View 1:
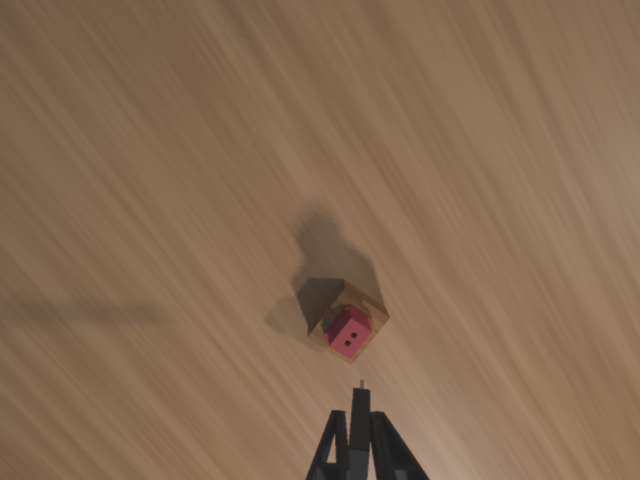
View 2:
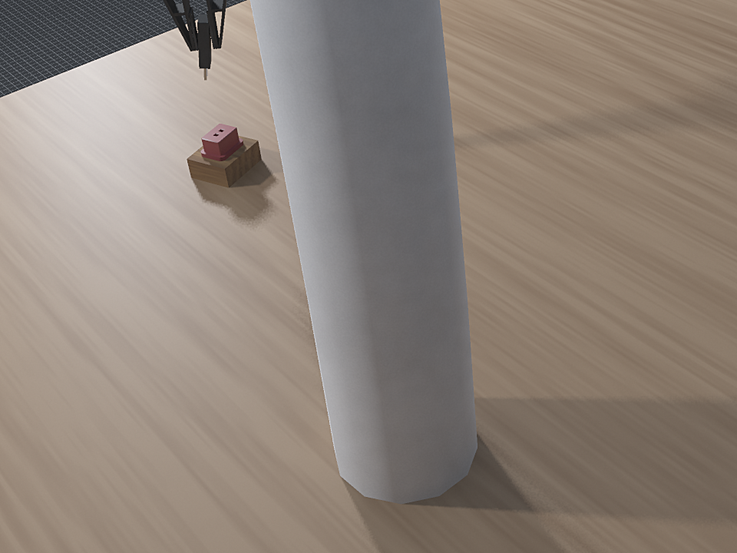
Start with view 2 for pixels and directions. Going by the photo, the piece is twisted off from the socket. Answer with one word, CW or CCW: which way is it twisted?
CCW
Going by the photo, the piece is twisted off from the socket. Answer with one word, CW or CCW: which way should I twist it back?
CW
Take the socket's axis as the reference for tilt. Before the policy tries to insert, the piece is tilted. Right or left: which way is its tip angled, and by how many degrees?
Left, 9 degrees
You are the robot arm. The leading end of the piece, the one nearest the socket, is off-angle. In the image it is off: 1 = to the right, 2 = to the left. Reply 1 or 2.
2
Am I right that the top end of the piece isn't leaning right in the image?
No
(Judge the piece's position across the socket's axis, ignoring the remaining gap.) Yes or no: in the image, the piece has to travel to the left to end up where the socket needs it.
No
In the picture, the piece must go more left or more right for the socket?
More right
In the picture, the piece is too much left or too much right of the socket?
Too much left
